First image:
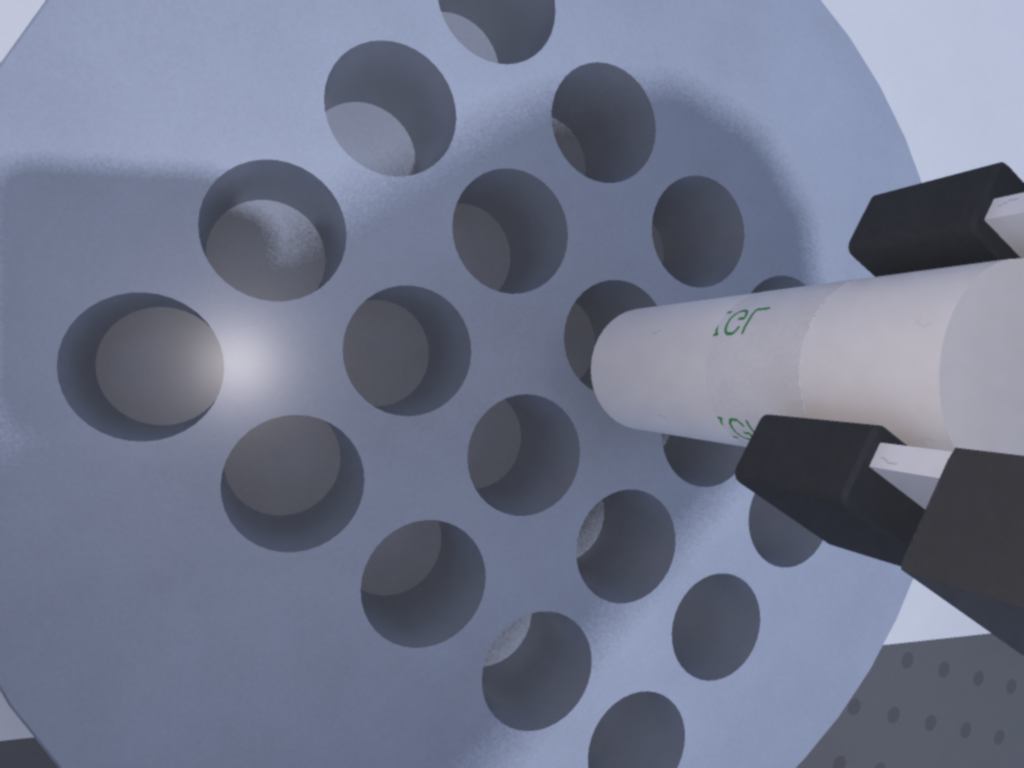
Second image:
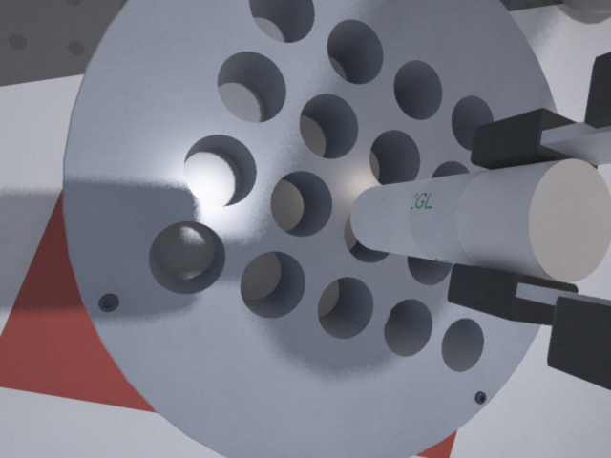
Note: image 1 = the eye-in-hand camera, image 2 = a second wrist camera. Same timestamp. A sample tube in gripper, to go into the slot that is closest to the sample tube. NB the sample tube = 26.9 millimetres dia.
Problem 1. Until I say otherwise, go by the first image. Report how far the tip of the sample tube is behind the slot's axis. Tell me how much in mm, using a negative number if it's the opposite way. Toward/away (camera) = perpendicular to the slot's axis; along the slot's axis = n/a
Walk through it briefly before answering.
The first image: leading end at (641, 369), slot at (616, 338)
The second image: leading end at (377, 218), slot at (371, 232)
Let g be the gap along the axis, d the offset away from the first image's camera, and s the offset downward in the first image
s ≈ 7.2 mm
In the first image it looks 5.2 mm out along the axis: 0.51 g + 0.86 d - 0.04 s = 5.2
In the second image it looks 2.1 mm out along the axis: 0.51 g - 0.76 d - 0.39 s = 2.1
Solving: g = 10.2 mm, d = 0.4 mm
So: 0.4
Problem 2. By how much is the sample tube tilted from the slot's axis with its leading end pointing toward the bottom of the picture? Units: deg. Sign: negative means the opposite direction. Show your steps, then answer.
Leading end at (641, 369)
50 mm back along its center line: (817, 371)
If it were straight, that would be at (816, 371)
The difference has a component of 0.1 px toward the top of the picture
At about 6.39 px/mm, that's 0.1 / 6.39 = 0.0 mm
Its tail end leans asin(0.0 / 50) = 0° that way
So: 0
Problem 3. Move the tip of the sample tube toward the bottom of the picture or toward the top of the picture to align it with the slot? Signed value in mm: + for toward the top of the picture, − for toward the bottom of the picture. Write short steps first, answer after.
Leading end at (641, 369), slot at (616, 338)
Gap along the axis ≈ 10.2 mm
Pushed straight in, it lands at (618, 368)
Its miss has a component of 30.4 px toward the bottom of the picture
Scale that way ≈ 4.22 px/mm
Offset = 30.4 / 4.22 = 7.2 mm
So: 7.2
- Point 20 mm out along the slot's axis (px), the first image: (665, 335)
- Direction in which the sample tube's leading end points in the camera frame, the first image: [-0.36, -0.03, 0.93]
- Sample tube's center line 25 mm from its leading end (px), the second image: (415, 218)
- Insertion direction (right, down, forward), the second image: [-0.35, -0.03, 0.94]
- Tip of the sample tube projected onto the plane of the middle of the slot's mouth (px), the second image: (365, 218)
